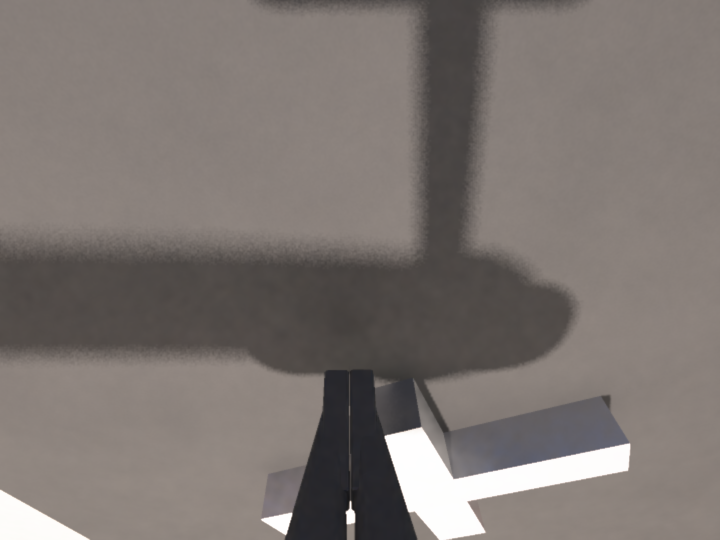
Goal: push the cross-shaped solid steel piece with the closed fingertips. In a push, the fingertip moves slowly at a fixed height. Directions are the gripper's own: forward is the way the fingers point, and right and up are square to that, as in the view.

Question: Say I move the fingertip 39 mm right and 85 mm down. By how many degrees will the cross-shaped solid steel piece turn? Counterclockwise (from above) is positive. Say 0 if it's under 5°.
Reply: 0

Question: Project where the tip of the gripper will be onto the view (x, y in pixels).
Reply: [430, 486]

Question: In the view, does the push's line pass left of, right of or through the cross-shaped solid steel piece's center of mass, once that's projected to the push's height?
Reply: Through it
